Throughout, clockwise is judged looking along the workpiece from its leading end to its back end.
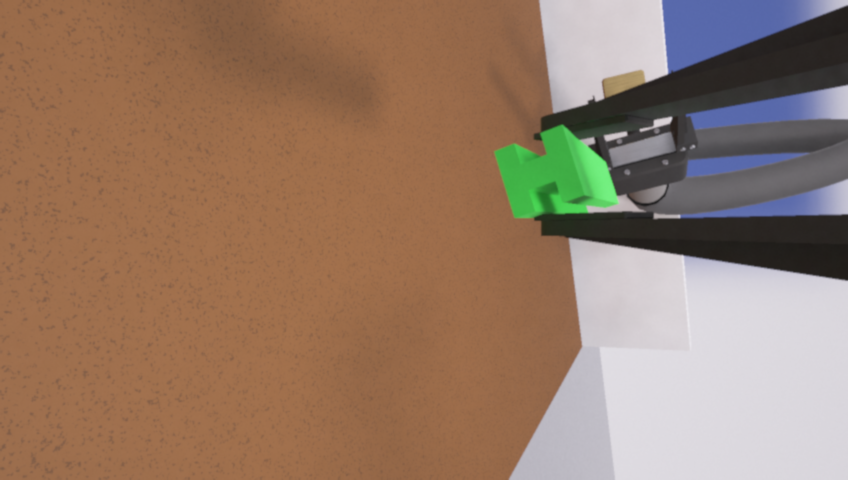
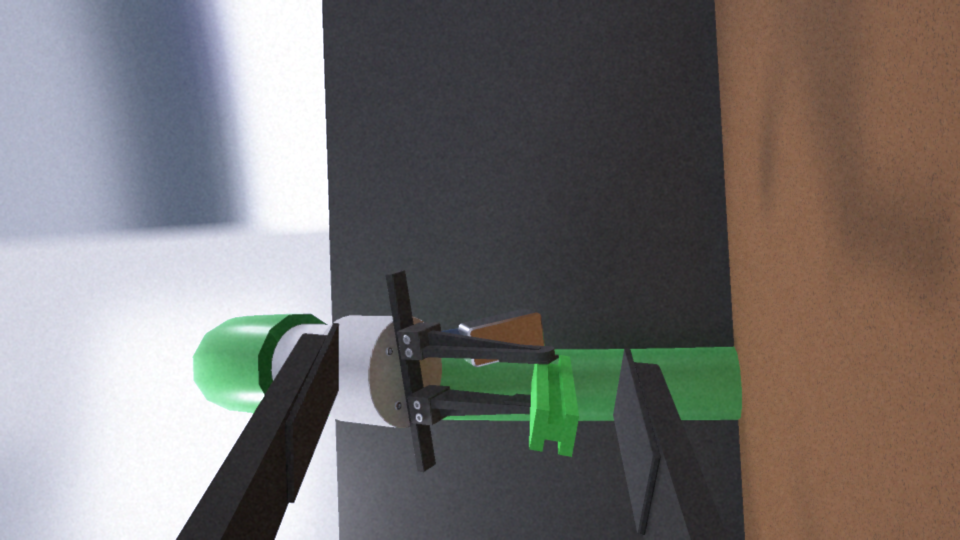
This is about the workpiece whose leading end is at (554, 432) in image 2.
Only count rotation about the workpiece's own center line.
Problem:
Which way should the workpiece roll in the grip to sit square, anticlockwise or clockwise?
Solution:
anticlockwise

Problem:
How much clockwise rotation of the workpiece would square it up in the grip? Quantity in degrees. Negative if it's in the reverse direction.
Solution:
-17

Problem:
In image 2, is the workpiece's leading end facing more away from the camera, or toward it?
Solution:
toward
